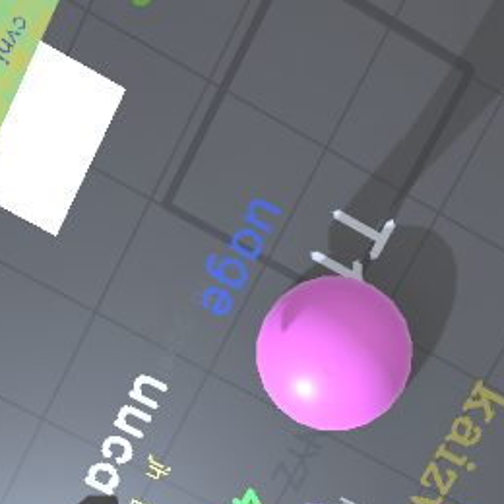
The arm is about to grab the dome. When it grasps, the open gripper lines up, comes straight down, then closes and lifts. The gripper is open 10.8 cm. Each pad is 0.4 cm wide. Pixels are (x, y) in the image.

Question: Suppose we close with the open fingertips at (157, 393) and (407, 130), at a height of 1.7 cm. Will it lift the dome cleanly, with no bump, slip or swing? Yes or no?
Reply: No
